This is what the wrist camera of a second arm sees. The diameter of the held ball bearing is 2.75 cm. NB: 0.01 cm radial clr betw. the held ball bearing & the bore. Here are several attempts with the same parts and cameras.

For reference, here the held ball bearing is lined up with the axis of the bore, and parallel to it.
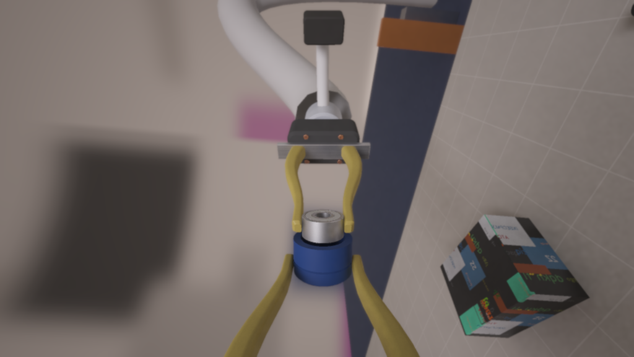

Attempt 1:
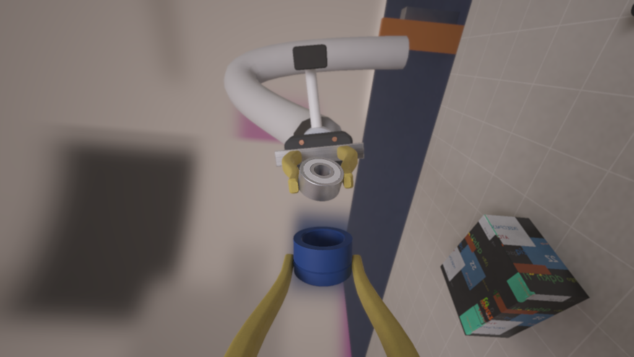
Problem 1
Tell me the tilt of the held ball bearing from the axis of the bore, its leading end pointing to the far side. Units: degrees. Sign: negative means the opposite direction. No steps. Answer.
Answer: 32
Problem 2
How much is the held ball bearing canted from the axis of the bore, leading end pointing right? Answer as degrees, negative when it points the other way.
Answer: -9
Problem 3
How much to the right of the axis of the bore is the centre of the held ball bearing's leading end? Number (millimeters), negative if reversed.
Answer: -3
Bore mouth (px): (322, 236)
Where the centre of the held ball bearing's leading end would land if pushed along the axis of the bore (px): (318, 235)

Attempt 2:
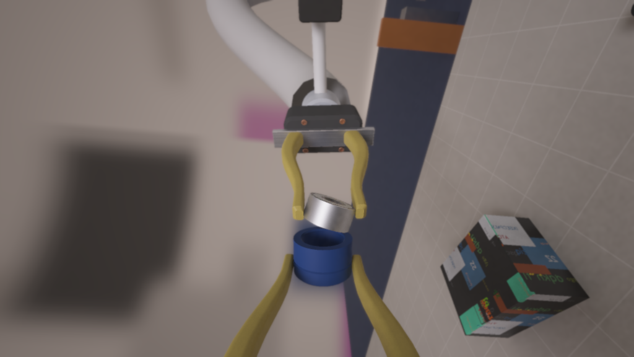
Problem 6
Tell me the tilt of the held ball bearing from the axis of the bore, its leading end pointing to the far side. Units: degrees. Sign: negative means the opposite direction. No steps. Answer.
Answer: -6
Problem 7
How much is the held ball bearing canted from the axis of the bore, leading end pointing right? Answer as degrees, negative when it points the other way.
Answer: -18
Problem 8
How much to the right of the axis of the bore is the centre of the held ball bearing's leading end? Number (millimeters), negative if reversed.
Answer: 2
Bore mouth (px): (322, 236)
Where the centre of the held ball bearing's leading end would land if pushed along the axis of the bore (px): (325, 250)

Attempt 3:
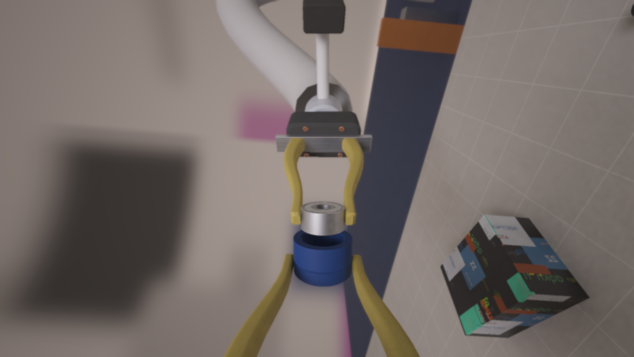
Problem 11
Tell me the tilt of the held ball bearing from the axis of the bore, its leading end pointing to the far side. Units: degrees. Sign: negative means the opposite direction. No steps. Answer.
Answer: 0
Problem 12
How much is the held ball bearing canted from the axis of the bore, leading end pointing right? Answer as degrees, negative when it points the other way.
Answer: 0
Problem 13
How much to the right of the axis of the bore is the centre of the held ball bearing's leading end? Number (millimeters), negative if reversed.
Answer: 0
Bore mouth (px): (322, 236)
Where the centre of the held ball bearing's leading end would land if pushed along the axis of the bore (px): (322, 240)

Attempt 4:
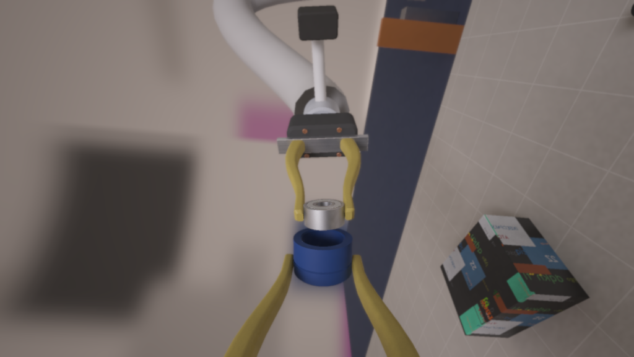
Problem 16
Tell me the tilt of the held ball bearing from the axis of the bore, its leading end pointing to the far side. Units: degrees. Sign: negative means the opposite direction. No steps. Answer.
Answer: 0
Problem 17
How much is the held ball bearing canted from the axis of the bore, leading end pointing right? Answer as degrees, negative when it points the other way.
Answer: 2
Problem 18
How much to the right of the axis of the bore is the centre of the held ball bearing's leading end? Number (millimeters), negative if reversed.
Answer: 1
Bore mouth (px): (322, 236)
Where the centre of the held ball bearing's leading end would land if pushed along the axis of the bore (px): (324, 233)

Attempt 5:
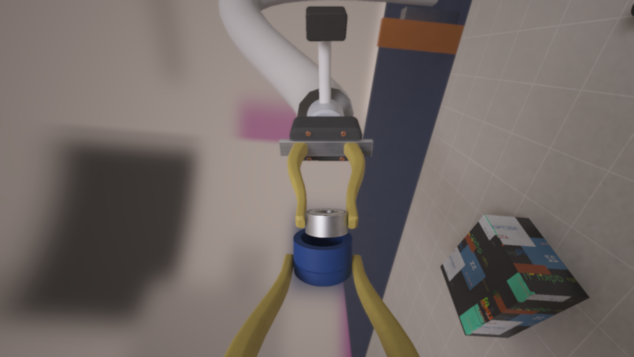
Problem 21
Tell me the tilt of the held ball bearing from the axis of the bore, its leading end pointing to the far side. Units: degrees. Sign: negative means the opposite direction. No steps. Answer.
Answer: -7
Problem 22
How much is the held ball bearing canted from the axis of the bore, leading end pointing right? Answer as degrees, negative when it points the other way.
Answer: 1
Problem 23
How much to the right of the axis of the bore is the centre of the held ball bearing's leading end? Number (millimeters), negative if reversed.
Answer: 2
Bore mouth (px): (322, 236)
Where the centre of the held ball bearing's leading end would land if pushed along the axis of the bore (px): (326, 237)

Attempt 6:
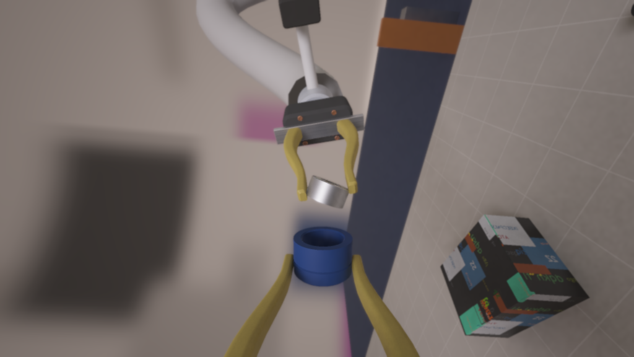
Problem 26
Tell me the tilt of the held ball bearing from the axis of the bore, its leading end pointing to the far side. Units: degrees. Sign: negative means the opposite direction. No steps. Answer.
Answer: -5
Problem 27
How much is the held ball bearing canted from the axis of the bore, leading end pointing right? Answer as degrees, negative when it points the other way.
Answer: -21
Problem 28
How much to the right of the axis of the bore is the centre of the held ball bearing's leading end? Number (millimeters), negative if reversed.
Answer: 1
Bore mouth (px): (322, 236)
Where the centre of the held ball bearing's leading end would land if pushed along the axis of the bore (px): (323, 231)

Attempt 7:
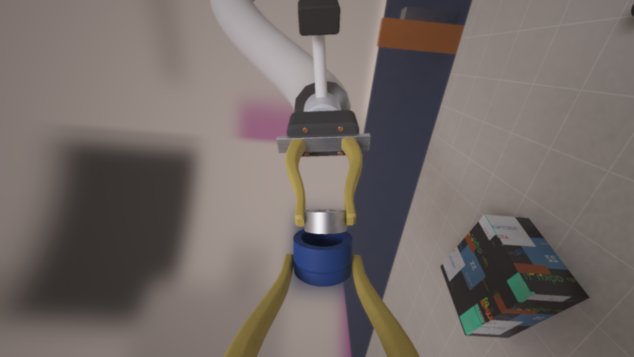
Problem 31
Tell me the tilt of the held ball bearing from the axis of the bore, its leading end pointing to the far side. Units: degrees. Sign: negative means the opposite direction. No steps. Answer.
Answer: -12
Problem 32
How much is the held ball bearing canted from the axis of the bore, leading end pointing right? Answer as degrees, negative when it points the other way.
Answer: 1
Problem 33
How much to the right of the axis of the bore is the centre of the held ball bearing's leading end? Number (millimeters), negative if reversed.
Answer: 2
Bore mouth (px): (322, 236)
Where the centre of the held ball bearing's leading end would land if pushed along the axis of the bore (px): (325, 235)
